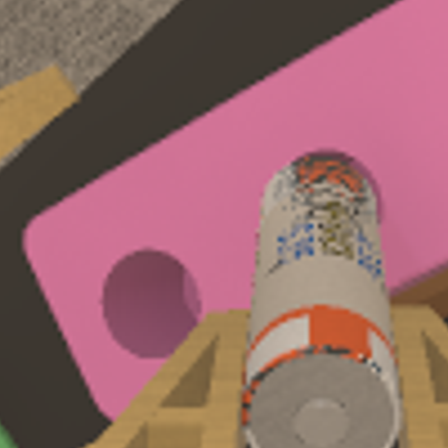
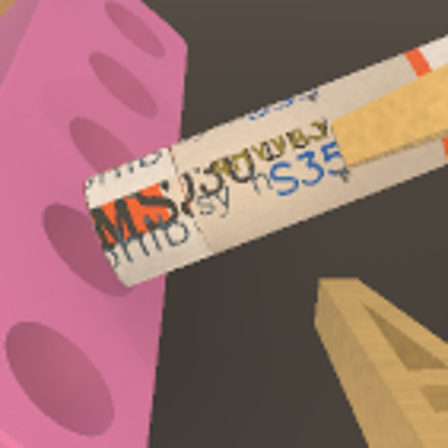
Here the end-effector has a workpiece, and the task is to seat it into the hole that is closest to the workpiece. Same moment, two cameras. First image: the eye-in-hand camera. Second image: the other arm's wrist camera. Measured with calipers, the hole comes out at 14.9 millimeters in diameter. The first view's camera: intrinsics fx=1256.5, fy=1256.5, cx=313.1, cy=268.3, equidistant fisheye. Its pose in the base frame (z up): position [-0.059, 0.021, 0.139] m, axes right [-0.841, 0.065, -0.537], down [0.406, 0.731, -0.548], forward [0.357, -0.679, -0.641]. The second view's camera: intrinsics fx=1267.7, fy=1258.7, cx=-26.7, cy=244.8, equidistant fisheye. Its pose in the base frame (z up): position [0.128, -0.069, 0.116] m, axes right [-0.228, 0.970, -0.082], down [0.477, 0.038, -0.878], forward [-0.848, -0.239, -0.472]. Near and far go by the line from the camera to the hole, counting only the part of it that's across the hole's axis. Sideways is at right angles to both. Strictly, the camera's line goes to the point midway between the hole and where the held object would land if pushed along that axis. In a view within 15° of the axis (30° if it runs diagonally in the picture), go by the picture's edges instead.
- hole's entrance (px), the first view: [326, 208]
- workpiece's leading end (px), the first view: [318, 209]
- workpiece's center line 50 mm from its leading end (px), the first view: [321, 418]
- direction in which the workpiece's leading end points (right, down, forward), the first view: [0.00, -0.41, 0.91]
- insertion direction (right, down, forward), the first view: [0.32, -0.08, 0.94]
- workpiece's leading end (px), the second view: [105, 233]
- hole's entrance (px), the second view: [88, 249]
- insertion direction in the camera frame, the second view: [-0.61, 0.63, 0.48]
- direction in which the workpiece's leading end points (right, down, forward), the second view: [-0.90, 0.36, 0.25]
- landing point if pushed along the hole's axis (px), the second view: [88, 249]
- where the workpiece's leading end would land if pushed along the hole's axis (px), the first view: [326, 208]

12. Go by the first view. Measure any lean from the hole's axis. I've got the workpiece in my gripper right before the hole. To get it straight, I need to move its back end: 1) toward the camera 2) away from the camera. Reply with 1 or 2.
2

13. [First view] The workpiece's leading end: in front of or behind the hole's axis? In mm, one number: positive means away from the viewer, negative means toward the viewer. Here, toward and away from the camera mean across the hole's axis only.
0.0

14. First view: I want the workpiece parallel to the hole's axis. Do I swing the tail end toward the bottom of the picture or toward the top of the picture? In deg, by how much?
up, 21°

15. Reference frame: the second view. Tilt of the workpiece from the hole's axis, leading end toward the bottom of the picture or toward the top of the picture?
up

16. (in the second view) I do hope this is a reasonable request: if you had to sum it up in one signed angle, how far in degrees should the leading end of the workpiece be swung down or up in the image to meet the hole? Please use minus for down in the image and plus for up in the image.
-23°
